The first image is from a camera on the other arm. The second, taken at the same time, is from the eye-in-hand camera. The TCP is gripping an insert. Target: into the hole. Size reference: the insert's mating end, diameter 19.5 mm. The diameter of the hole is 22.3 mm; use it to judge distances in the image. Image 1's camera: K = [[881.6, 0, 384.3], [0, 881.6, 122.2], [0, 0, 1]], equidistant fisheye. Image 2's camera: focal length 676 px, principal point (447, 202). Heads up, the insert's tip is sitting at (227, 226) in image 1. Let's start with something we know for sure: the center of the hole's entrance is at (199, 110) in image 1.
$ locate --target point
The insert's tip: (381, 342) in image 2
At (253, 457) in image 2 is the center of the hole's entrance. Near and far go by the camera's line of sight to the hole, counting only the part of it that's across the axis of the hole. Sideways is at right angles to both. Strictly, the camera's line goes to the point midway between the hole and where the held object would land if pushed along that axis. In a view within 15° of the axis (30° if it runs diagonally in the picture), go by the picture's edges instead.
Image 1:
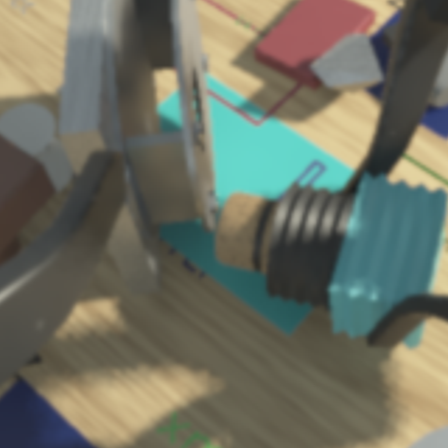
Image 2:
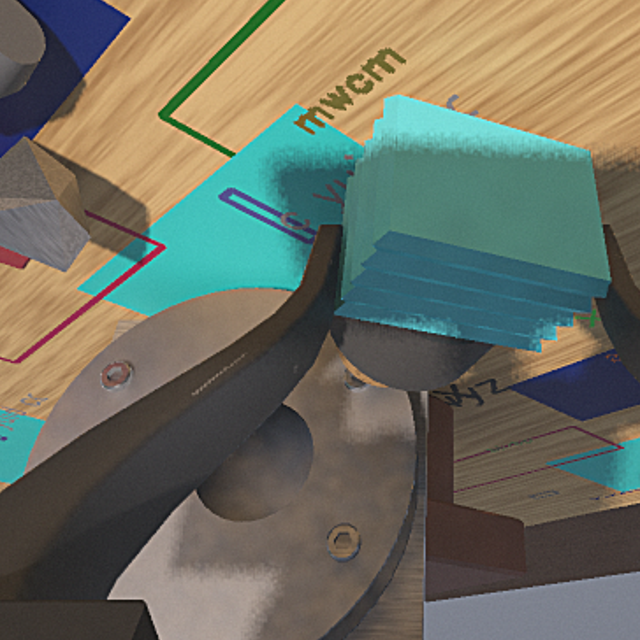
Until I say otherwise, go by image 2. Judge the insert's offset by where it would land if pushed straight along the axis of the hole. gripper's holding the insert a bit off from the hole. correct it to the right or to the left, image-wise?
to the left

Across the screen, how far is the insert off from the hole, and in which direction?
29.9 mm to the right

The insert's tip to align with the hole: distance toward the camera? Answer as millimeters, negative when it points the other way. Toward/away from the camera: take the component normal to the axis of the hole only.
9.7

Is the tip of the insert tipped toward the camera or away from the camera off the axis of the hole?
Away

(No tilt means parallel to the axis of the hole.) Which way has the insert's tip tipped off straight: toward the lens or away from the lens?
Away from the lens, by 11.4°.

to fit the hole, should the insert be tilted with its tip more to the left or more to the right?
right
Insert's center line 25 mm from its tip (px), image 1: (318, 247)
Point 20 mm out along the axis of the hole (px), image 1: (275, 101)
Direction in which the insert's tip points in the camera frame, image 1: [-0.97, -0.19, 0.13]
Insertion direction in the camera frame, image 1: [-0.99, 0.11, -0.13]
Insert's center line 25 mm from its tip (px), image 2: (425, 285)
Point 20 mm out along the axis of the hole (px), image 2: (225, 418)
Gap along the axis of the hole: 3.7 mm
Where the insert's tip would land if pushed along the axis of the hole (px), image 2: (382, 350)
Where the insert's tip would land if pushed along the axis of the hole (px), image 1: (213, 228)
